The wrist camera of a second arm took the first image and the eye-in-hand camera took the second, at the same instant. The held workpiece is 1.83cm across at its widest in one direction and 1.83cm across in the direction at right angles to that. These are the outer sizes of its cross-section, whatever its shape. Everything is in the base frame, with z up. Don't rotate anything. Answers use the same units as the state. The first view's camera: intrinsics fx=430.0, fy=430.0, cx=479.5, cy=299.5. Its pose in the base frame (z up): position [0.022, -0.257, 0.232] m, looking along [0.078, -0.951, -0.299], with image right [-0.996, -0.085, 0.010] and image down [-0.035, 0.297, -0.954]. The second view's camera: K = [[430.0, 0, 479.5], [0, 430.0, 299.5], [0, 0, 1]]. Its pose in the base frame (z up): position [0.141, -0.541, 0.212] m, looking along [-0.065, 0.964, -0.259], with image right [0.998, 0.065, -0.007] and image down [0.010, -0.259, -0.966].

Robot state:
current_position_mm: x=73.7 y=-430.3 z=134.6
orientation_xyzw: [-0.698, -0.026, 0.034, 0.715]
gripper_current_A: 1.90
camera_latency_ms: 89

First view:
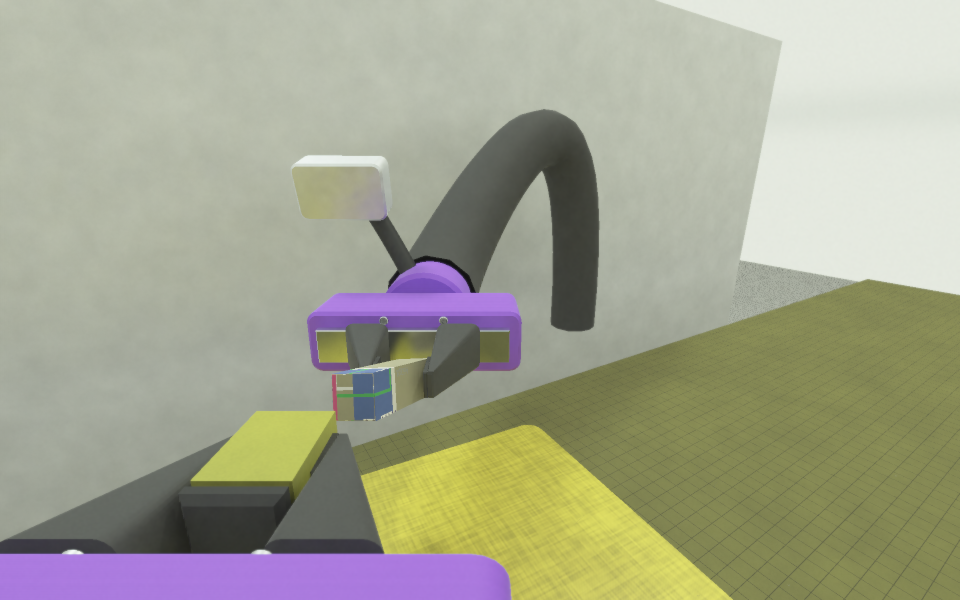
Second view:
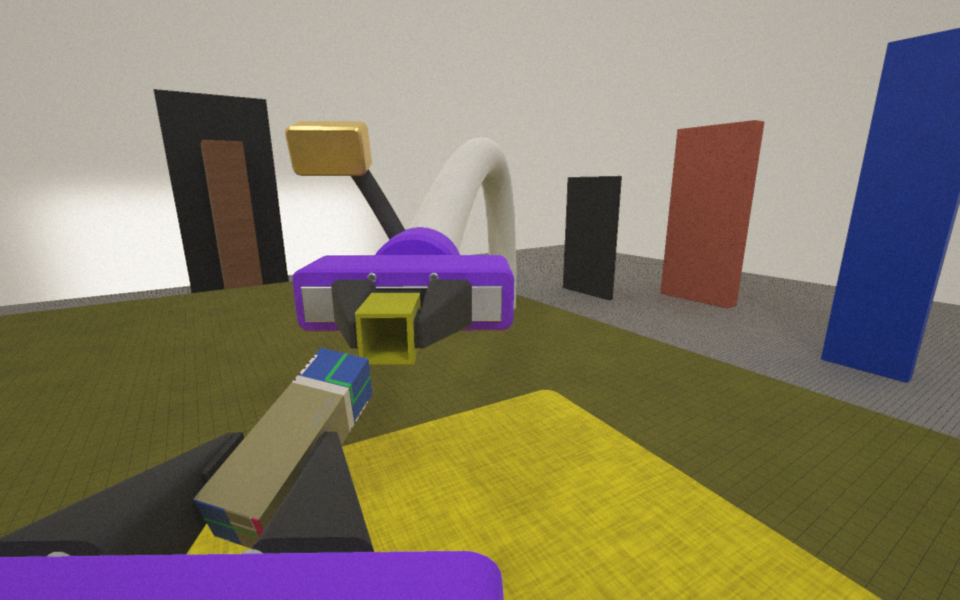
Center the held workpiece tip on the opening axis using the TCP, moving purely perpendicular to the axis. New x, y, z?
x=81.3 y=-429.7 z=134.9

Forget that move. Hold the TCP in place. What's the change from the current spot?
x=0.0 y=0.0 z=0.0
